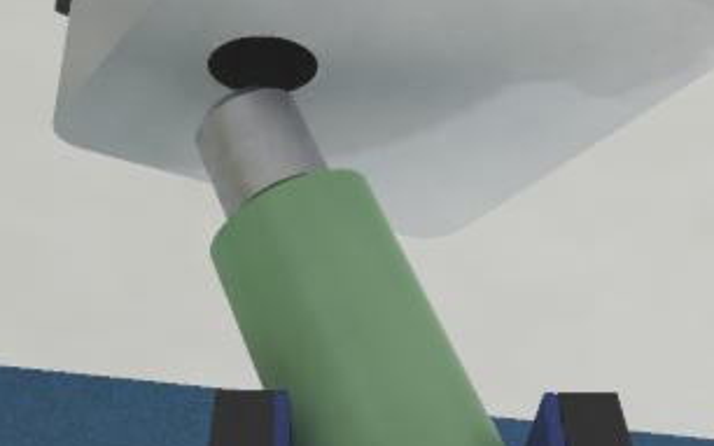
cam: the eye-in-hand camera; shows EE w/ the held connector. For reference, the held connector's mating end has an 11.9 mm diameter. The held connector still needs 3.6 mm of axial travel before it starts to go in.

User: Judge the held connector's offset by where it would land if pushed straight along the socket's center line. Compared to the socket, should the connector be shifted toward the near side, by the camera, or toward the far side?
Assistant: Toward the near side, 3.2 mm.
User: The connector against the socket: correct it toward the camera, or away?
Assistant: toward the camera
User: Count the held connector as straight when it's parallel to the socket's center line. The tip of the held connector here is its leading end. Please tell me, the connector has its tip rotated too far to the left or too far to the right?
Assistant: Too far to the left.
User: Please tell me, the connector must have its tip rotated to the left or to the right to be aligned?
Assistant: To the right.
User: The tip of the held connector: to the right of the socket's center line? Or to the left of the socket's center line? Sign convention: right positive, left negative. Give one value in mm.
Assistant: -2.5
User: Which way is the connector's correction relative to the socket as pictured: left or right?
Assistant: Right
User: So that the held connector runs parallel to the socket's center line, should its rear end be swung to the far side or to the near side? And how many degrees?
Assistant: far side, 1.4°
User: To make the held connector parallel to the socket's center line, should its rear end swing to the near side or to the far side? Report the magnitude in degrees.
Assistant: far side, 1.4°
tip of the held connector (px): (239, 109)
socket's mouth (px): (262, 66)
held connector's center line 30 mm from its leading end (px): (359, 371)
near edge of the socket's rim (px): (263, 35)
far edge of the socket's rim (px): (261, 94)
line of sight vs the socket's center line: 58.4°
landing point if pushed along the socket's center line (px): (240, 80)
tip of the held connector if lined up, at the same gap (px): (262, 94)
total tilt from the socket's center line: 23.7°
